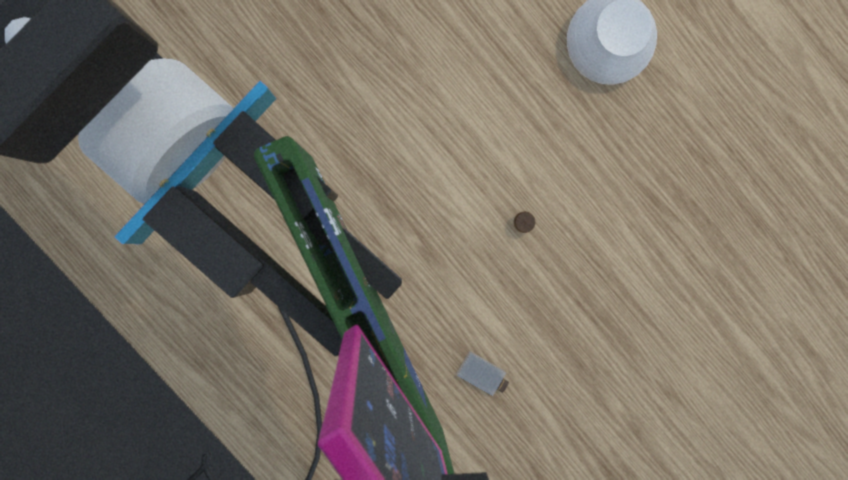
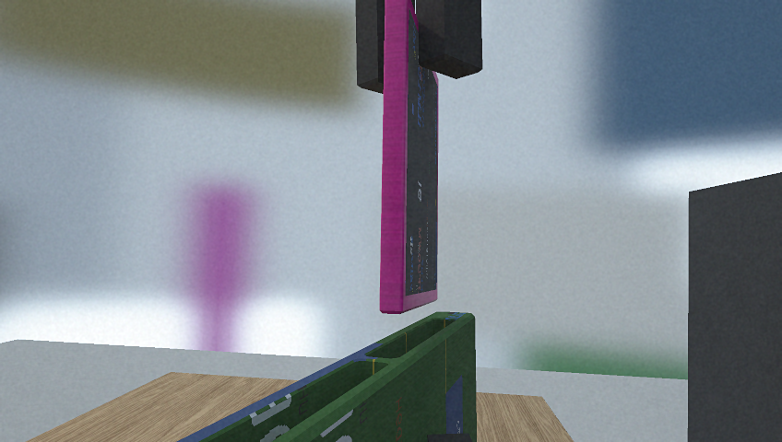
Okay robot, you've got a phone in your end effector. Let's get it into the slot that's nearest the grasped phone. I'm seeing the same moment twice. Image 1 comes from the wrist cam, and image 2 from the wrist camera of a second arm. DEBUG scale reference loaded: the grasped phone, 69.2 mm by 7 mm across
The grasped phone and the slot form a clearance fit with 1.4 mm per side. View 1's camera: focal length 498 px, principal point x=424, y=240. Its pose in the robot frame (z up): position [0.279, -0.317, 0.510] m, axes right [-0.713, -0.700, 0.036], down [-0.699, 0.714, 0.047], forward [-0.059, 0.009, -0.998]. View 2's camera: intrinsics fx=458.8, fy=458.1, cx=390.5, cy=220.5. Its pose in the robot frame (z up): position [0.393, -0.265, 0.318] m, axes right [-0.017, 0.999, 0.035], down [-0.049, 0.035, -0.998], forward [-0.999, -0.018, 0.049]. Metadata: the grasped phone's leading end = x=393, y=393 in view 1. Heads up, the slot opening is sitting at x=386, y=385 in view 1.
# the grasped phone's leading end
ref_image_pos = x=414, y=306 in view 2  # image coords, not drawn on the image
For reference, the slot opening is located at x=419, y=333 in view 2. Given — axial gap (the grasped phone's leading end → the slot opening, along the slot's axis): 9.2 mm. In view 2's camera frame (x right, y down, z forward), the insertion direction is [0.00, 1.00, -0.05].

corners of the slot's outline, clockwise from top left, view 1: x=342, y=318, x=362, y=309, x=430, y=450, x=410, y=459
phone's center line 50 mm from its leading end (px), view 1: x=398, y=449
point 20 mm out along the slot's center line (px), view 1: x=386, y=400
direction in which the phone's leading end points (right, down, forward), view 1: [-0.10, -0.08, 0.99]
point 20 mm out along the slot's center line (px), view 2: x=418, y=275
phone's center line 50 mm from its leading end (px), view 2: x=415, y=168
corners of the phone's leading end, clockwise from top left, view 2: x=382, y=313, x=423, y=300, x=435, y=301, x=399, y=314
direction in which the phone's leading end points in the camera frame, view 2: [-0.02, 0.99, -0.11]
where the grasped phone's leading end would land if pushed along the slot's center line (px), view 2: x=414, y=332
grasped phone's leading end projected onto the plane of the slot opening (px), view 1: x=393, y=386
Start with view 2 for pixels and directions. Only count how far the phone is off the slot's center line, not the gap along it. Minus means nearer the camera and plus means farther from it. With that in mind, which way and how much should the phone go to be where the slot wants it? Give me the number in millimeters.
-2.6 mm
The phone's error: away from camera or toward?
Away from the camera.
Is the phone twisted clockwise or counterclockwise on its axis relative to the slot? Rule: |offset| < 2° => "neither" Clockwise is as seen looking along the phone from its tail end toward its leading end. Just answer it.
counterclockwise
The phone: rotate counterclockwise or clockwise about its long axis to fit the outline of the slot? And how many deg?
clockwise, 7°
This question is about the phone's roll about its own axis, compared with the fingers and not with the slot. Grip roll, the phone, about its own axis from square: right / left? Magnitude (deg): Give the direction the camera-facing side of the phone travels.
right, 31°
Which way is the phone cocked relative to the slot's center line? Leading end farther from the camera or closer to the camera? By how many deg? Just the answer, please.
closer, 3°
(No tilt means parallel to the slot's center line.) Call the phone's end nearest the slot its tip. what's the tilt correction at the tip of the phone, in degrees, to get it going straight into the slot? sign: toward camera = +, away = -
-3°
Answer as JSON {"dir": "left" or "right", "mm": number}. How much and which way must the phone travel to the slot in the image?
{"dir": "right", "mm": 1.7}
